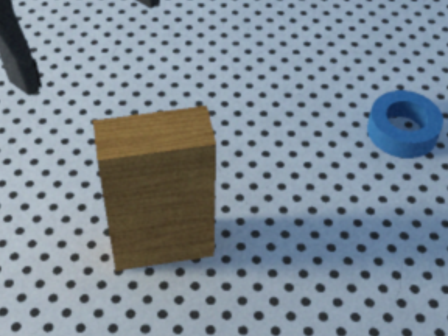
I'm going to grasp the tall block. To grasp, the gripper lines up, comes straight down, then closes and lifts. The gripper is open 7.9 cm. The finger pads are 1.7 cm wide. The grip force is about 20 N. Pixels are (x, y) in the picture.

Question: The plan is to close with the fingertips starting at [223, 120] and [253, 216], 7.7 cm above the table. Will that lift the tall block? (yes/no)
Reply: no
